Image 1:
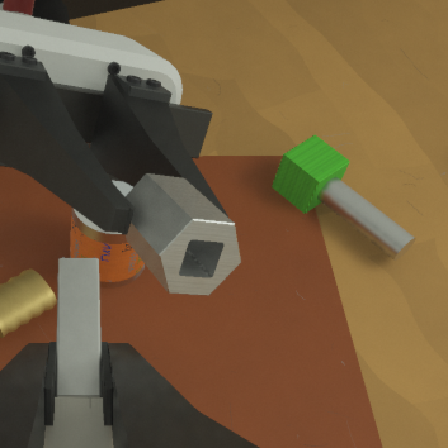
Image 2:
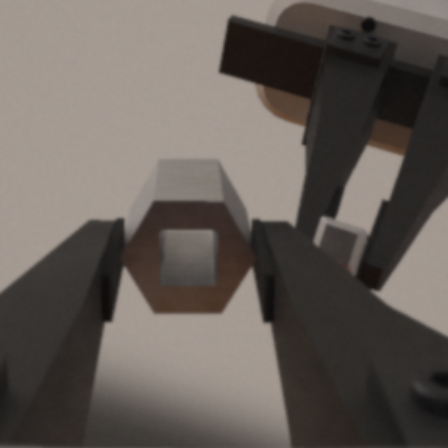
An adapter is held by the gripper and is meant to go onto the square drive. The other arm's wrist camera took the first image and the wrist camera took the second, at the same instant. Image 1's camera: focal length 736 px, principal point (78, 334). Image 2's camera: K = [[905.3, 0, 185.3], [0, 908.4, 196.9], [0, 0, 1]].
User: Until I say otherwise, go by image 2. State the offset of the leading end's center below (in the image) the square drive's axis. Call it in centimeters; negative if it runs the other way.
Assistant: -0.75
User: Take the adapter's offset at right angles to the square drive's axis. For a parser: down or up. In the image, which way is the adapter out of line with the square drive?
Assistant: up
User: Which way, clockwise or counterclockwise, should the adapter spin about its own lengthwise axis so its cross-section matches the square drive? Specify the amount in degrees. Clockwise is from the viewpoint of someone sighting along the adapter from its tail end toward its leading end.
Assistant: Clockwise, 16.4°
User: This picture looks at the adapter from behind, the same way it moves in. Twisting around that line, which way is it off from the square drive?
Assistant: Counterclockwise.
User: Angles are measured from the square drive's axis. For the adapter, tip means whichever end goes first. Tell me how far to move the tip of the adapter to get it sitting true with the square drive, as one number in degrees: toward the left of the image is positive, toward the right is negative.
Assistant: -10.3°
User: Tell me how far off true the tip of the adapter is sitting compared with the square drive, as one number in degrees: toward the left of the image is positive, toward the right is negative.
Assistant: 10.3°
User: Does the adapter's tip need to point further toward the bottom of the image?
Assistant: Yes
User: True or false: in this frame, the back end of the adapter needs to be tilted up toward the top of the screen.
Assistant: True
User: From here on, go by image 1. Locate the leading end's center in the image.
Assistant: (201, 259)
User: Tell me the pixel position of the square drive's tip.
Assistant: (78, 267)
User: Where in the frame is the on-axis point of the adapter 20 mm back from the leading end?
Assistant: (169, 225)
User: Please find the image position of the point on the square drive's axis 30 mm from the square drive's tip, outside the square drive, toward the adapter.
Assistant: (78, 185)
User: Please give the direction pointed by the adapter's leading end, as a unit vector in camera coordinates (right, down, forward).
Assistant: [0.29, 0.53, -0.79]
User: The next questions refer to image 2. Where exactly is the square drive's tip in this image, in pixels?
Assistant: (337, 244)
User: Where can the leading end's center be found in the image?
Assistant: (188, 207)
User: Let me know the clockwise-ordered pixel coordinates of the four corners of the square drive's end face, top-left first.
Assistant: (324, 220), (362, 232), (350, 269), (312, 257)
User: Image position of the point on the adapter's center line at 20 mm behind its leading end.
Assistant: (188, 239)
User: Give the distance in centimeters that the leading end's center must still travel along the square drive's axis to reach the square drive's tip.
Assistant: 0.52 cm
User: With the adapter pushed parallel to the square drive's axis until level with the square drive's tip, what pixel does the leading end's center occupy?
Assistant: (193, 210)
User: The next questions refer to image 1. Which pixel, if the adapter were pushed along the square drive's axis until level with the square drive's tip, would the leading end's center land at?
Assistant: (203, 274)
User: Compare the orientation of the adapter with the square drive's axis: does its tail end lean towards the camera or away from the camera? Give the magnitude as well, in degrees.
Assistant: Away, 16.0°
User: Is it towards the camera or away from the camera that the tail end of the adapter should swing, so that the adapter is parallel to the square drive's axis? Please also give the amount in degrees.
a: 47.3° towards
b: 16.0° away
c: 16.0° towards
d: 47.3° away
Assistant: c
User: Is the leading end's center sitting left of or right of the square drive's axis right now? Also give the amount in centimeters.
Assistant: Right, 2.97 cm
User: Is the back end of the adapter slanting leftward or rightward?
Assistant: It slants leftward.
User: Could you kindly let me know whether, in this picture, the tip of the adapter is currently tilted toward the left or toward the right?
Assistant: The tip is tilted toward the right.
